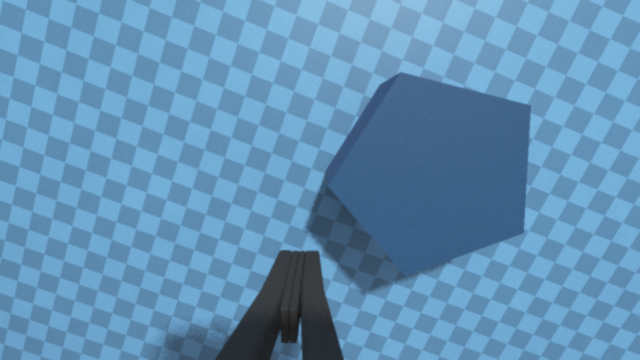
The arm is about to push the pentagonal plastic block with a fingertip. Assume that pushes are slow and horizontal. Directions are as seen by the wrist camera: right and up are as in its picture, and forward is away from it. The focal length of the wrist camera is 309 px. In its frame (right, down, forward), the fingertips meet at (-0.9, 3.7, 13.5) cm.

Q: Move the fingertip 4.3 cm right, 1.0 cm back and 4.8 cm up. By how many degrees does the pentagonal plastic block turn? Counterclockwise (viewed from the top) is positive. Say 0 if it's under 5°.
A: -17
